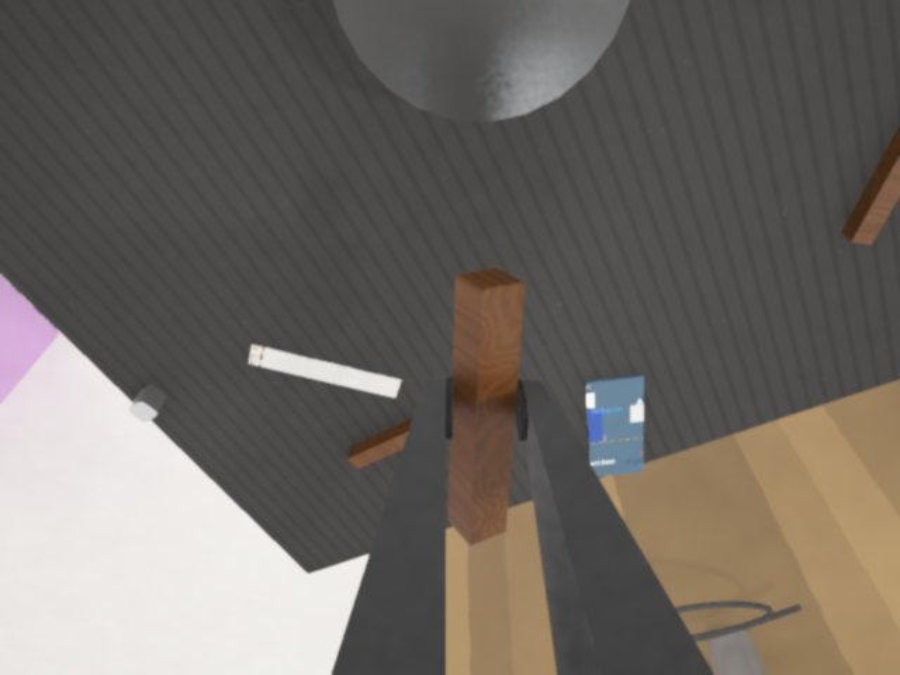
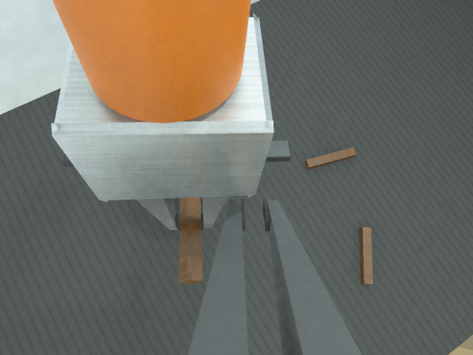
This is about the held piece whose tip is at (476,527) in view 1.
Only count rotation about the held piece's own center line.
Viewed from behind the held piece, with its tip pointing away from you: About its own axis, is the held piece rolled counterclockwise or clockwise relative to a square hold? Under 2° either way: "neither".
Counterclockwise
